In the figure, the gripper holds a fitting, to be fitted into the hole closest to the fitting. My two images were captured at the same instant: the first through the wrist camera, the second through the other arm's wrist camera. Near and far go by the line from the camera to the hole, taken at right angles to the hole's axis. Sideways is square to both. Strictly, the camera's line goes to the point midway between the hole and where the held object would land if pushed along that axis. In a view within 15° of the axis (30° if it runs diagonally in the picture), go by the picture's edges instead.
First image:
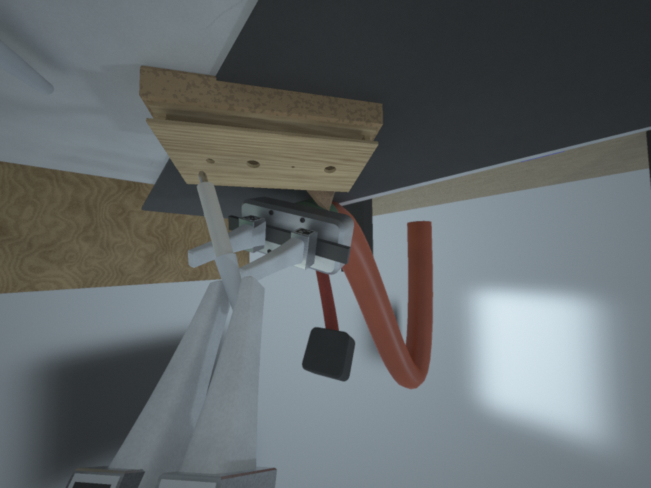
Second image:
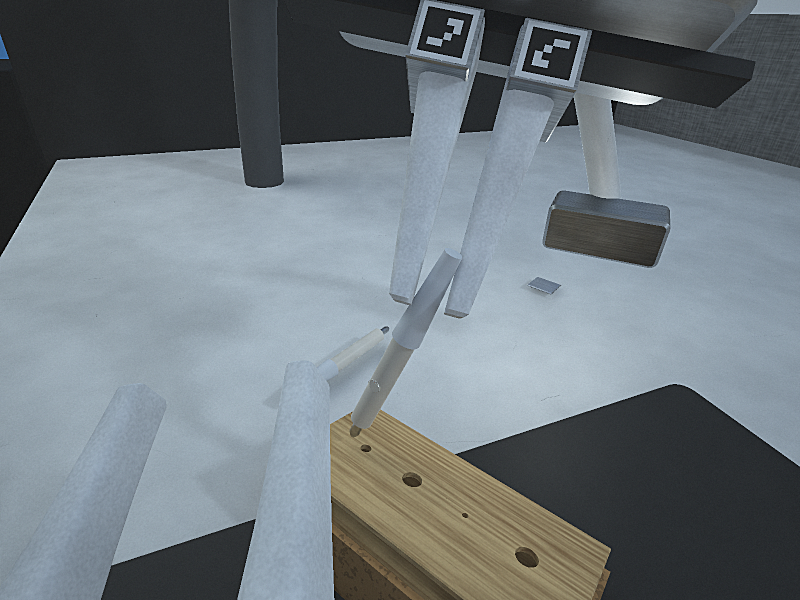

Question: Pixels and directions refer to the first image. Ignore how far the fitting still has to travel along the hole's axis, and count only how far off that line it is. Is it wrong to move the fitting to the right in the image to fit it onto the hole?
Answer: No
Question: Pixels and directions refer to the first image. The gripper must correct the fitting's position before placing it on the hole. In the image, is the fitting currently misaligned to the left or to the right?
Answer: To the left
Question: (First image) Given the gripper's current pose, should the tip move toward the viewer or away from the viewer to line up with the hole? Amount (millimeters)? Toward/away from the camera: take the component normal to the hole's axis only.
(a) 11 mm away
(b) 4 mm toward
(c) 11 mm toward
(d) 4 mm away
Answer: b
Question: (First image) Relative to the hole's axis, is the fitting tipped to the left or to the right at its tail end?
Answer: Right
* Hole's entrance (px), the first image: [210, 161]
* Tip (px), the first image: [201, 171]
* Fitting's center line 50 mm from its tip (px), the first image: [228, 266]
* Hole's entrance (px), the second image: [365, 448]
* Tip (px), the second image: [352, 434]
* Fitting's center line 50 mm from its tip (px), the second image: [412, 327]
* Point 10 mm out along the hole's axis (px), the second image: [370, 425]
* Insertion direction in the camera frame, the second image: [-0.17, 0.92, 0.36]
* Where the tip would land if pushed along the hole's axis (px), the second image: [351, 445]
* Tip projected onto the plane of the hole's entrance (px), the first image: [202, 163]
